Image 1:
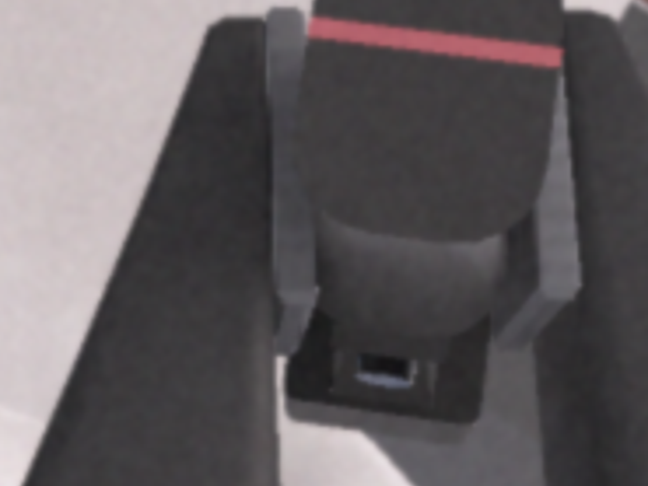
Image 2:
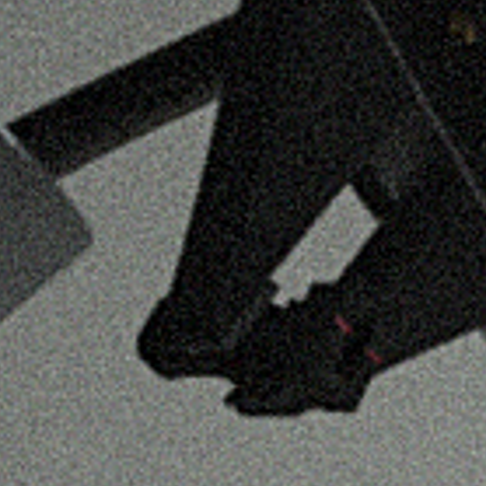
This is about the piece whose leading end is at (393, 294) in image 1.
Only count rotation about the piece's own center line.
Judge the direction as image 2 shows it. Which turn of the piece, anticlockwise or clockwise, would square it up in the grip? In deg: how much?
Clockwise, 10°
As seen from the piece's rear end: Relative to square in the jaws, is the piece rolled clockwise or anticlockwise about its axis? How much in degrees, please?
Clockwise, 10°
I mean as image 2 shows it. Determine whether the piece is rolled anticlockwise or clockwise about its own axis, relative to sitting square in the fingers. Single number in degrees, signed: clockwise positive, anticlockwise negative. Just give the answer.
-10
